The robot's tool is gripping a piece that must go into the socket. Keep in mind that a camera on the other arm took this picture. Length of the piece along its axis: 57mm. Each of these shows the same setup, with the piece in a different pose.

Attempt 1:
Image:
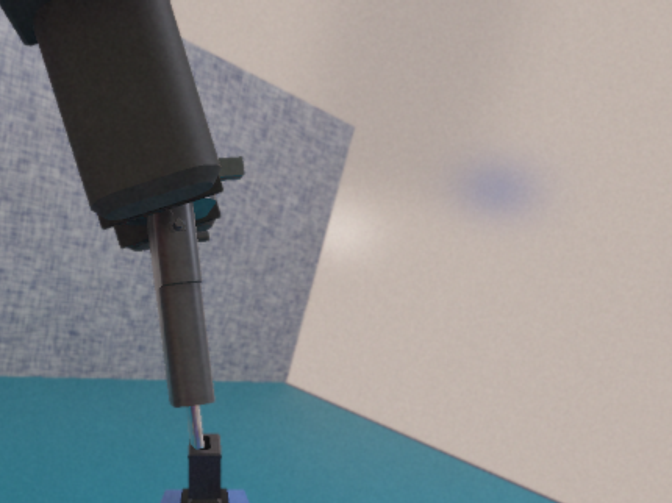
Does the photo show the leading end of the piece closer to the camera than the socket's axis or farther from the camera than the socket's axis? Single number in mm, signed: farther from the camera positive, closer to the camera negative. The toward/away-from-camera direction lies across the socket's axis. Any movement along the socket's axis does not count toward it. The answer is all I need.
-4.4
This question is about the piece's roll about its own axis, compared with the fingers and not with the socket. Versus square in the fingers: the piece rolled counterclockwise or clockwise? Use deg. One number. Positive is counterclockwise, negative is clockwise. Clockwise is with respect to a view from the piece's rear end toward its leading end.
9.6
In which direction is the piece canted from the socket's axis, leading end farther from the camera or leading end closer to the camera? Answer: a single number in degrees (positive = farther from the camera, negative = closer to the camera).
-8.9
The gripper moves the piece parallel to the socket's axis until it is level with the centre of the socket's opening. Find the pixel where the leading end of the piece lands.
(197, 449)
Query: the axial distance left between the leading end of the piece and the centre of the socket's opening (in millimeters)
0.9

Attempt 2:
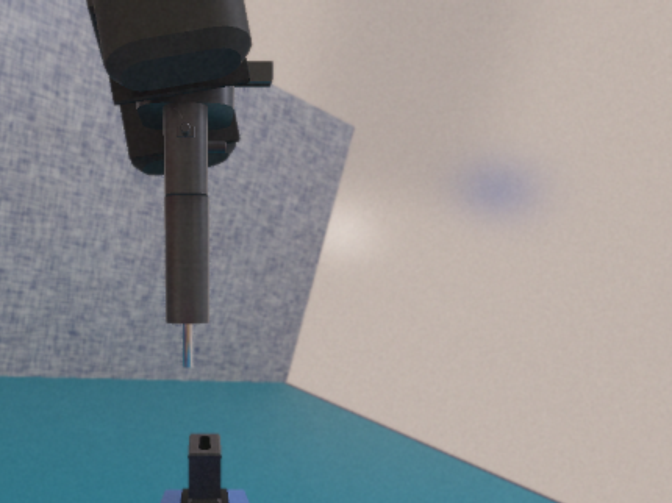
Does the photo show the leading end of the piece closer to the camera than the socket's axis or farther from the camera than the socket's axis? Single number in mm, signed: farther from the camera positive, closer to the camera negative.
-2.6
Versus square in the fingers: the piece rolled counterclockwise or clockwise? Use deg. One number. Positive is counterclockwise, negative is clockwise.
-0.1
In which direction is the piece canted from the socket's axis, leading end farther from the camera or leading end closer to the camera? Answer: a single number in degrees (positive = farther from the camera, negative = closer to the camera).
-2.4
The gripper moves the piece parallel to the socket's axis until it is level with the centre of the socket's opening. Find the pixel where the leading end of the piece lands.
(188, 446)
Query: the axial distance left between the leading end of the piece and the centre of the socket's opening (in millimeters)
16.3

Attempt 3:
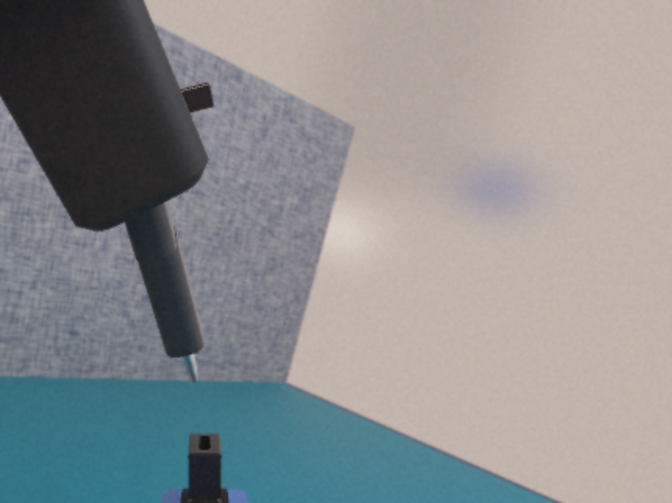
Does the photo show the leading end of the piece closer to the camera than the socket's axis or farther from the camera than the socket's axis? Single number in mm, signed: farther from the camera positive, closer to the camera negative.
9.4
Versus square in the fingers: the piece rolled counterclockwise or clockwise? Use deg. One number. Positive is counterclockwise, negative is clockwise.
-6.8
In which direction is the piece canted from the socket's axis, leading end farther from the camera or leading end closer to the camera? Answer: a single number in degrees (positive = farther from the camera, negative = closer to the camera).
22.8
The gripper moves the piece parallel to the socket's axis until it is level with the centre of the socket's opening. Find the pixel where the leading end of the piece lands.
(193, 428)
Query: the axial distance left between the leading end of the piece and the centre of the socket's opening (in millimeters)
12.4

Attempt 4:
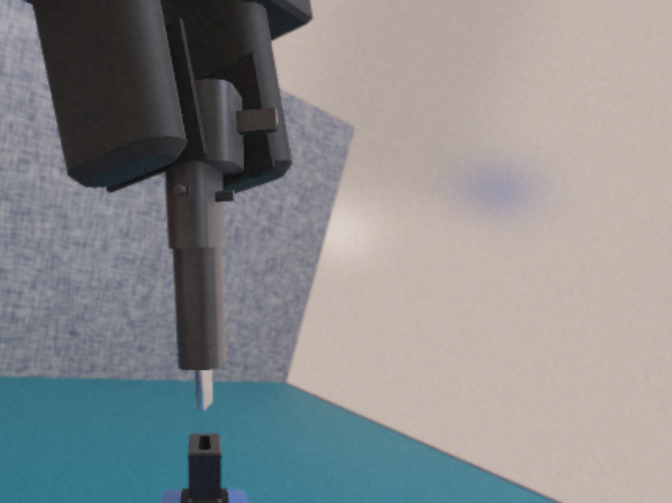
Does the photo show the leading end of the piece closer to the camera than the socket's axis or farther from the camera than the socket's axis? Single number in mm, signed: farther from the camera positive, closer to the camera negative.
0.0
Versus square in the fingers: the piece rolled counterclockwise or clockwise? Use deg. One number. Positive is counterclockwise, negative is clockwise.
22.0
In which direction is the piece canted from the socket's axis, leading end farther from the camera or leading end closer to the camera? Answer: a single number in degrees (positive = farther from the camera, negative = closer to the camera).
-0.6
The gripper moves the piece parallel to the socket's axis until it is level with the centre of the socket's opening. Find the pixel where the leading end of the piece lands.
(204, 442)
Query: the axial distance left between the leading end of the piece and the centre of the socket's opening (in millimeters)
7.6

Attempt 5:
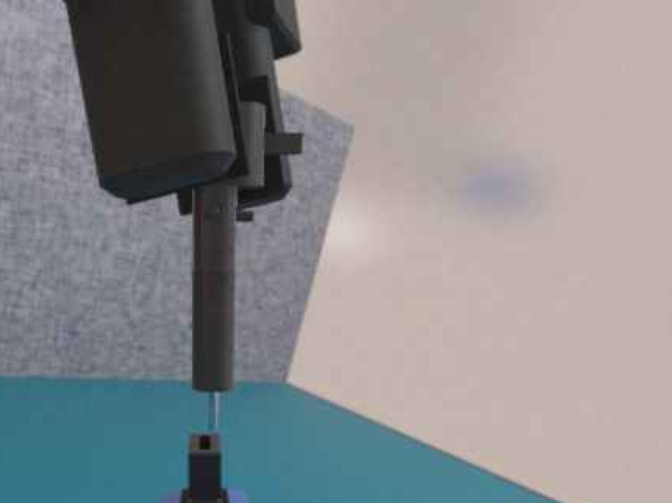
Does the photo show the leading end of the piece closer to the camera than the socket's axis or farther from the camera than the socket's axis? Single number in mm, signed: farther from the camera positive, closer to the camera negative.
-0.9
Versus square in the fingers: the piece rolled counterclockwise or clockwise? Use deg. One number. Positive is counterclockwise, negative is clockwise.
21.1
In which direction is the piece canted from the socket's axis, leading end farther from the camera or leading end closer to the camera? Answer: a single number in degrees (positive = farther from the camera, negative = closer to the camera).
2.8
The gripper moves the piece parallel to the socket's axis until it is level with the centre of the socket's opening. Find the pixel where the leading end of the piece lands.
(212, 443)
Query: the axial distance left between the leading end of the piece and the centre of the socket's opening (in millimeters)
4.2

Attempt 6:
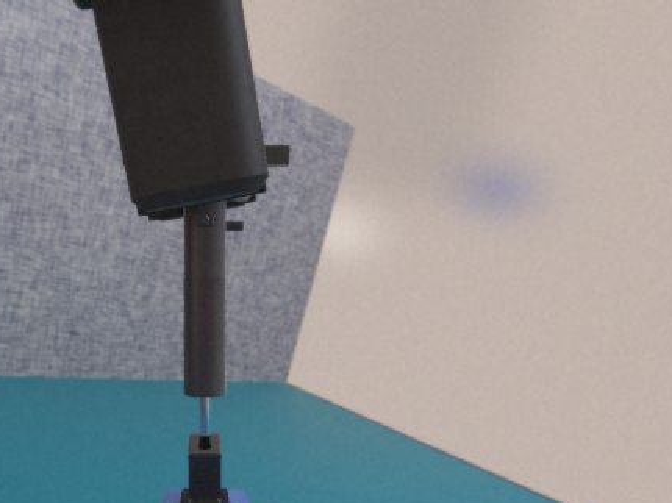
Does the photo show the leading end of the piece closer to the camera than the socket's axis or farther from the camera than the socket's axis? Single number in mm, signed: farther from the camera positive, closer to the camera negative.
0.0
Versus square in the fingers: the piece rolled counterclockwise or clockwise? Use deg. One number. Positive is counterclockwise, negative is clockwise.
0.0
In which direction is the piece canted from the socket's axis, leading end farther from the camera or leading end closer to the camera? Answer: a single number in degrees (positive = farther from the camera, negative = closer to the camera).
0.0
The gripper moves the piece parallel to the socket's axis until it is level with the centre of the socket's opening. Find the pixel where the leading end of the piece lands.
(204, 442)
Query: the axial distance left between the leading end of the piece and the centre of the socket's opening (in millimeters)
2.6
